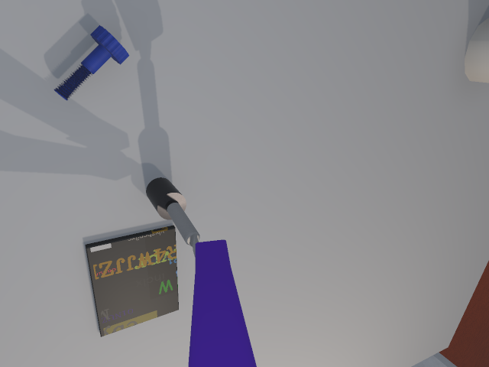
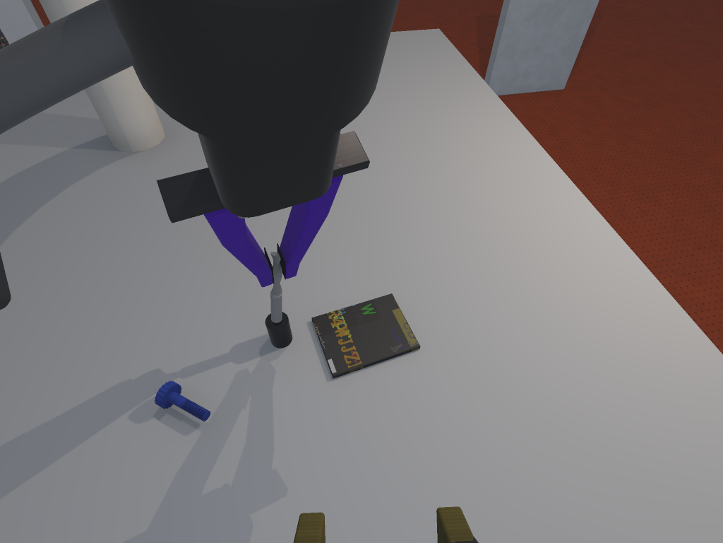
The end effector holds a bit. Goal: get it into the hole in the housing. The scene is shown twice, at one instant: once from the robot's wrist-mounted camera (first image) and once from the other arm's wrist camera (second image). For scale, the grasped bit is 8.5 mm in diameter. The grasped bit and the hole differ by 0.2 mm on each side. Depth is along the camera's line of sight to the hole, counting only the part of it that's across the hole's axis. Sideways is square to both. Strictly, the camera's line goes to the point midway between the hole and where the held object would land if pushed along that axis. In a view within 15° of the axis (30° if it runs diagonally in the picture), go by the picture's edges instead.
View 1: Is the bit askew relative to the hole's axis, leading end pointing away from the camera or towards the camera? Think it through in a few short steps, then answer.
If it were straight, the bit would be seen about 31° from end-on
It's seen about 39° from end-on
Its back end leans 39 - 31 = 8° away from the camera, so its leading end points towards the camera
So: towards

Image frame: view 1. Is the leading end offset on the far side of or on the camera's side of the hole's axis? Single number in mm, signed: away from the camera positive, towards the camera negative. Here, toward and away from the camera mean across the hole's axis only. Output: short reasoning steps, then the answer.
View 1: leading end at x=173, y=207, hole at x=172, y=206
View 2: leading end at x=276, y=319, hole at x=276, y=320
Let g be the gap along the axis, d the offset away from view 1's camera, and s the offset to the right in view 1
s ≈ 0.0 mm
In view 1 it looks 1.1 mm out along the axis: 0.51 g + 0.86 d = 1.1
In view 2 it looks 0.0 mm across the axis (right is positive): 0.85 d - 0.53 s = 0.0
Solving: g = 2.2 mm, d = 0.0 mm
So: 0.0
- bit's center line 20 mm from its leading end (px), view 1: x=185, y=226
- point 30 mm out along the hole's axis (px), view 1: x=189, y=228
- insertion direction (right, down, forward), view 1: [-0.49, -0.35, 0.80]
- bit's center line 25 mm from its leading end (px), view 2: x=276, y=299
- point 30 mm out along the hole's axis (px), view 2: x=271, y=298
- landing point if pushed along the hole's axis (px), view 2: x=276, y=320
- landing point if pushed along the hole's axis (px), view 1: x=172, y=206
